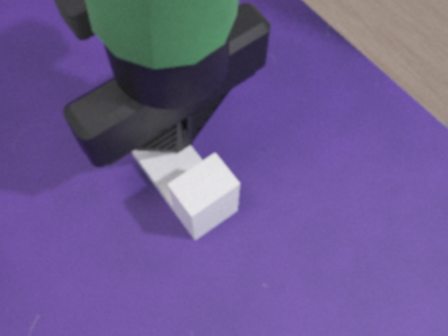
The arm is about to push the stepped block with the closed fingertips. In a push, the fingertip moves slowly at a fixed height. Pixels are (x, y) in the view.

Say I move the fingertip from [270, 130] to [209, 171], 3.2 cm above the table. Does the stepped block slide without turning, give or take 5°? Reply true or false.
true
